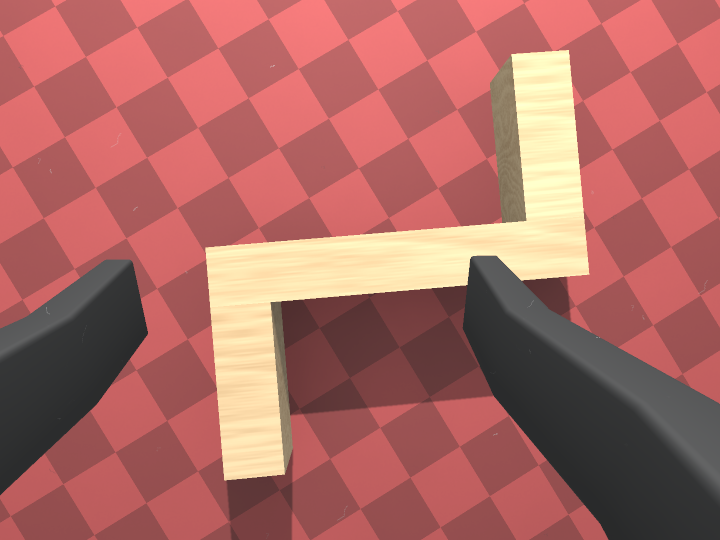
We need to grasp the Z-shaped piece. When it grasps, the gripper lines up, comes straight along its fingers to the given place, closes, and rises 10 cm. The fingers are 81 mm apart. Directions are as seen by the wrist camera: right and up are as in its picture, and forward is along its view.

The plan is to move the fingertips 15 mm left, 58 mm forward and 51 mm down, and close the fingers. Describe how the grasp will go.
It's held firmly, and lifts cleanly.
